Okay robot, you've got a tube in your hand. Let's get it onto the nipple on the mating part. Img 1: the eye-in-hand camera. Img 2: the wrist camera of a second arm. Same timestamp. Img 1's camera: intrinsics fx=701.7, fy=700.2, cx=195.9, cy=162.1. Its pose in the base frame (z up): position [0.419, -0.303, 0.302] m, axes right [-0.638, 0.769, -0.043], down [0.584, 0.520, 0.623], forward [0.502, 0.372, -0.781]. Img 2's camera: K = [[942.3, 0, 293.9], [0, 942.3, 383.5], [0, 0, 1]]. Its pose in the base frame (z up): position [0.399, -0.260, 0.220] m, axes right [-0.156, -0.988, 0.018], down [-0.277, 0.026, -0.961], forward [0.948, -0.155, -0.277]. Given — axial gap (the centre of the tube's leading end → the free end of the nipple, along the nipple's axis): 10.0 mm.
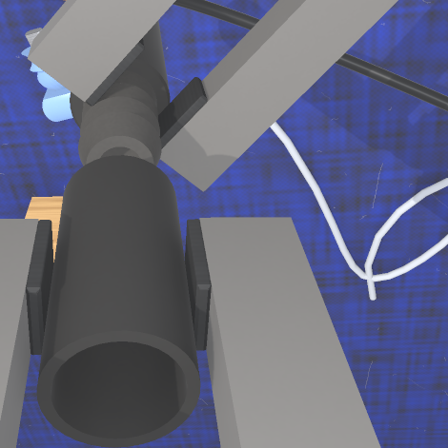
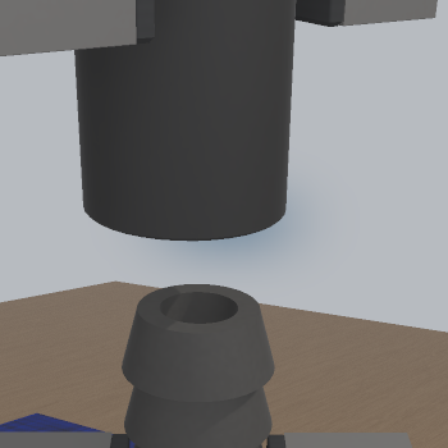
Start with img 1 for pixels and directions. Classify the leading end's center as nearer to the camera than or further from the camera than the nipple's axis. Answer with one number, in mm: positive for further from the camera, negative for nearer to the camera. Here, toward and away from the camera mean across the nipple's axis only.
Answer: 2.1
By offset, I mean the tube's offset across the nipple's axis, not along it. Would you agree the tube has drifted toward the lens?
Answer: No
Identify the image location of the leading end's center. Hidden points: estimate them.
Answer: [120, 204]
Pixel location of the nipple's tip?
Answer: [120, 165]
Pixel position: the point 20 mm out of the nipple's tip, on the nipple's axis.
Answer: [120, 226]
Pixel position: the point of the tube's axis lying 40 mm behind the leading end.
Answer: [119, 374]
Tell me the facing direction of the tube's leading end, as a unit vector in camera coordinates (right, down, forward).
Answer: [-0.09, -0.48, 0.87]
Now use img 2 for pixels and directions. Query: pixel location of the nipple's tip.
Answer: [199, 307]
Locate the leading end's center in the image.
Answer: [185, 207]
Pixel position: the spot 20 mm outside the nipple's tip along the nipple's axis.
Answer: [199, 109]
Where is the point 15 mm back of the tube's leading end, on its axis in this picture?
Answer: [185, 49]
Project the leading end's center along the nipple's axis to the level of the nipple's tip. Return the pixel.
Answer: [186, 300]
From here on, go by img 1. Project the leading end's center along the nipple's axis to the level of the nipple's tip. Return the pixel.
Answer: [120, 175]
